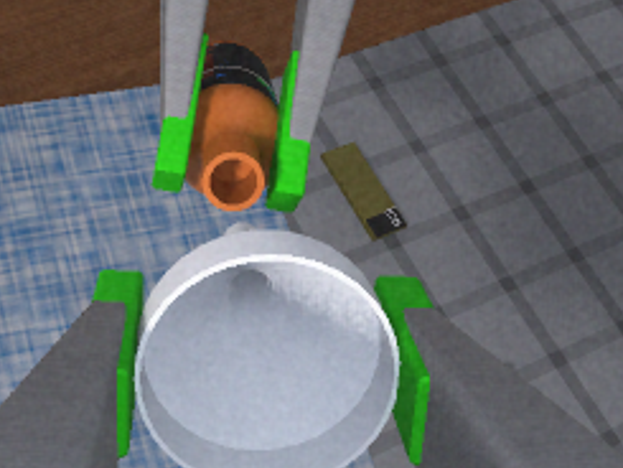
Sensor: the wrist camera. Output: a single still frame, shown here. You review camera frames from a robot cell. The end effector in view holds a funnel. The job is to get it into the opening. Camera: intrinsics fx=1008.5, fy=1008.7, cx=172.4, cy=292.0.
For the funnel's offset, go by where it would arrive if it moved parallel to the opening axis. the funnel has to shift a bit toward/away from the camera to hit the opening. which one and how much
toward, 3.9 mm
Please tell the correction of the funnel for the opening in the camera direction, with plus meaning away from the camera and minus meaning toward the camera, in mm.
-3.9 mm
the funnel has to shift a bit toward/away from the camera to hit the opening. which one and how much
toward, 3.9 mm
